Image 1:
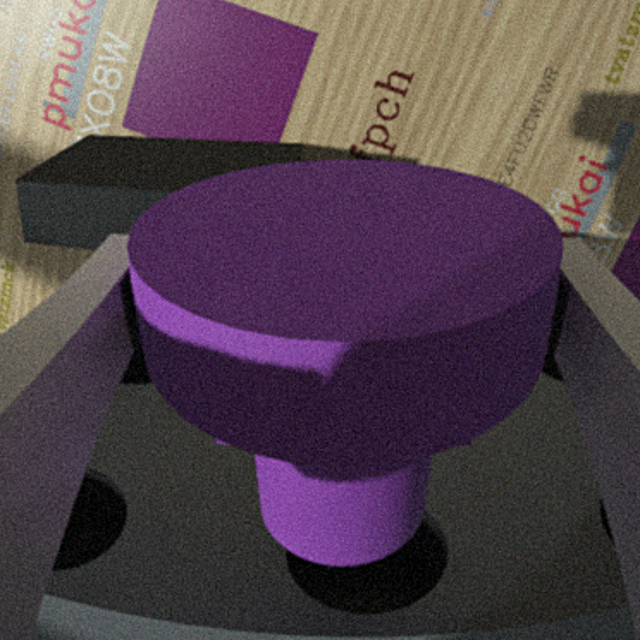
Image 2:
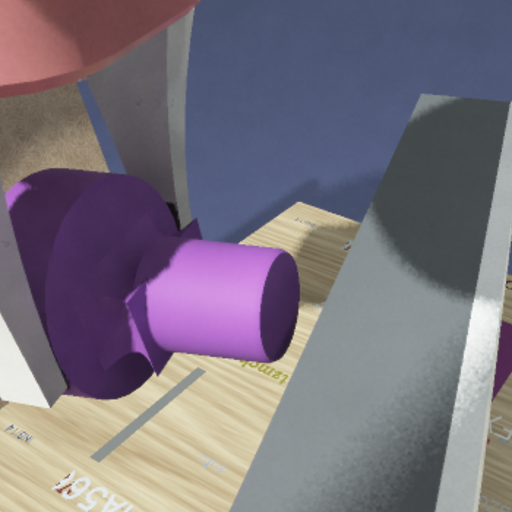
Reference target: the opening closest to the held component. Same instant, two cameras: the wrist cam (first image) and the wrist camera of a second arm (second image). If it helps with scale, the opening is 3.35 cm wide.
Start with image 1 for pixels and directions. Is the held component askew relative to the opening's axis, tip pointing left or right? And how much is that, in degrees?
right, 1°
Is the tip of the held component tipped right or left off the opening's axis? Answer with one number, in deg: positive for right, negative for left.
1
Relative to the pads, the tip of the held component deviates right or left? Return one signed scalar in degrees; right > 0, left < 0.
1
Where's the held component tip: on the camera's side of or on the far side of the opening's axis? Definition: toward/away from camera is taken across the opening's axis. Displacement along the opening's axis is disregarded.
camera's side
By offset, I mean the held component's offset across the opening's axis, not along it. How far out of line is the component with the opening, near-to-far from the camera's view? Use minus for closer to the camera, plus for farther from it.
-3.4 mm
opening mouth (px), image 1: (367, 549)
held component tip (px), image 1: (342, 506)
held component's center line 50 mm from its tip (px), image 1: (345, 271)
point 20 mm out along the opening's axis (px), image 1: (372, 489)
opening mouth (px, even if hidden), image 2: (359, 311)
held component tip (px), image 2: (281, 306)
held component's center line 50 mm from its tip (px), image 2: (94, 285)
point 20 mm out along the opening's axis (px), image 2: (285, 302)
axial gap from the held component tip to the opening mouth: 18.7 mm
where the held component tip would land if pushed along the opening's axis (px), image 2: (353, 315)
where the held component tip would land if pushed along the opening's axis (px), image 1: (340, 560)
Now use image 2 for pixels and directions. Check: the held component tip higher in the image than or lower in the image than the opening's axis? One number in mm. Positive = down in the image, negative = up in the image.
1.2
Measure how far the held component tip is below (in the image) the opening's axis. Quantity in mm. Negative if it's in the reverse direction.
1.2
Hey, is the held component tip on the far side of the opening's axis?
no
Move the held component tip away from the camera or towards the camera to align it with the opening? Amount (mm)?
away, 6.1 mm
